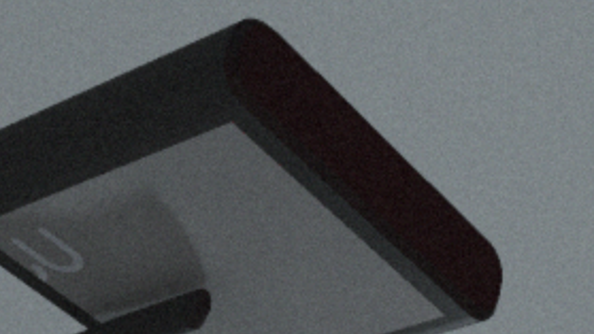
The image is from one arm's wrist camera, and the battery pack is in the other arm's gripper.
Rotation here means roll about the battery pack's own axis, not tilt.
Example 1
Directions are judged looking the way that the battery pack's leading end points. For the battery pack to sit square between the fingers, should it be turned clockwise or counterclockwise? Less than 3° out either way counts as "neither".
clockwise
